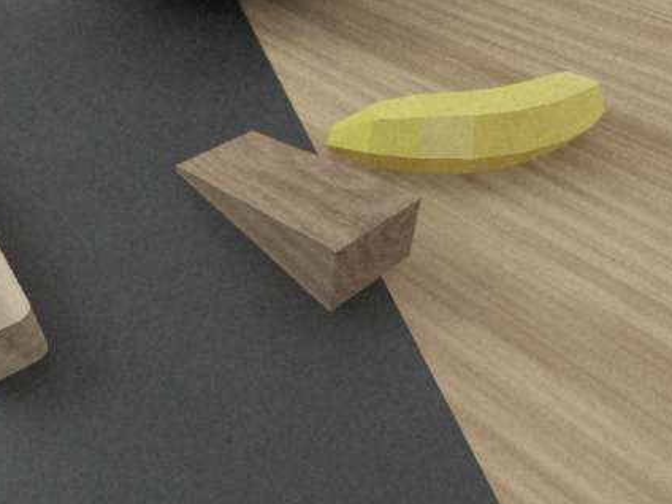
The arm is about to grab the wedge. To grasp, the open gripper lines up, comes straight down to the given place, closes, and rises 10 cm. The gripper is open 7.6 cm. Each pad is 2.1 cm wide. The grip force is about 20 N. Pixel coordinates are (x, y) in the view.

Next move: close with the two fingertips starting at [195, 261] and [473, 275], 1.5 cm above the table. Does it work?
No
